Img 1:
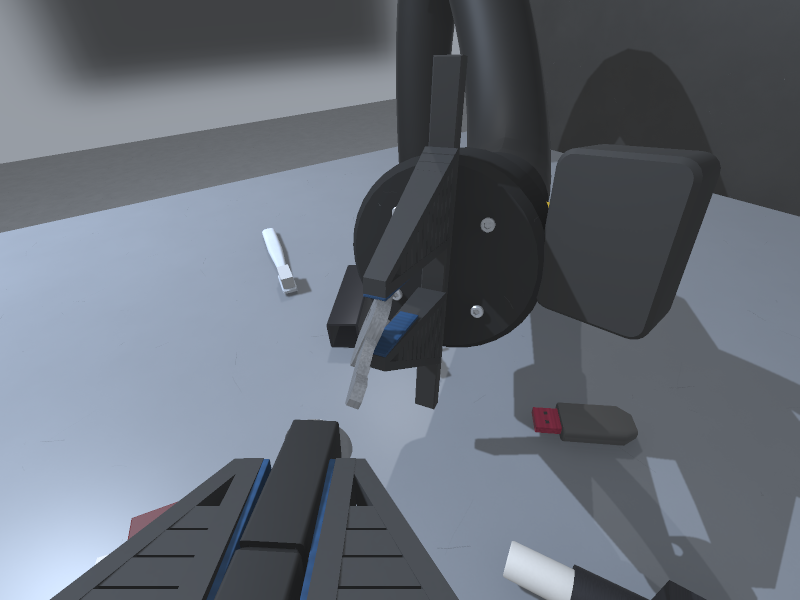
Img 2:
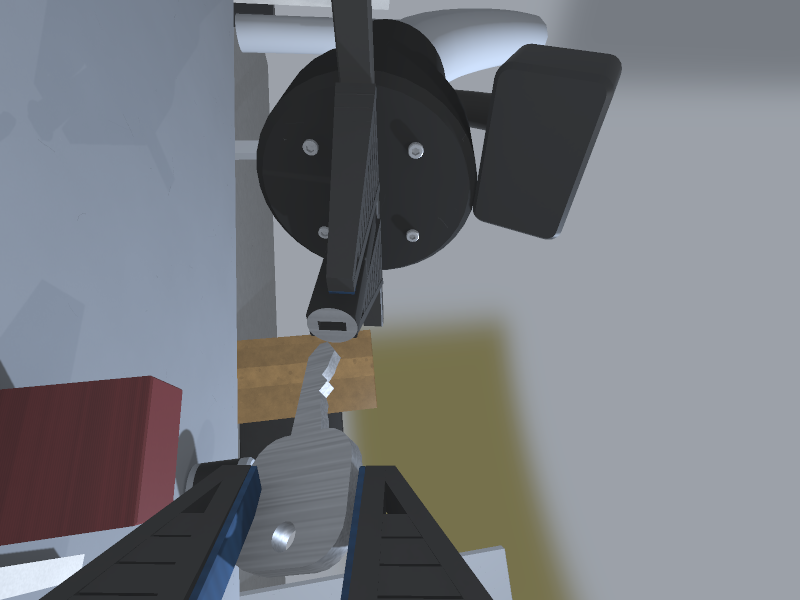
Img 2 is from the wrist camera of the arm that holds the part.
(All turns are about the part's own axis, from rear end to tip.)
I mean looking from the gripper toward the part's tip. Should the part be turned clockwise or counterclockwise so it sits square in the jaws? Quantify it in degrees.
Clockwise, 21.9 degrees
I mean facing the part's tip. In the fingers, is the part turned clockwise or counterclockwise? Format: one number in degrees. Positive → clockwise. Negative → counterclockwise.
21.9
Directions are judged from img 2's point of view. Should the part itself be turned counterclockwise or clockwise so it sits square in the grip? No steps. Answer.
Clockwise
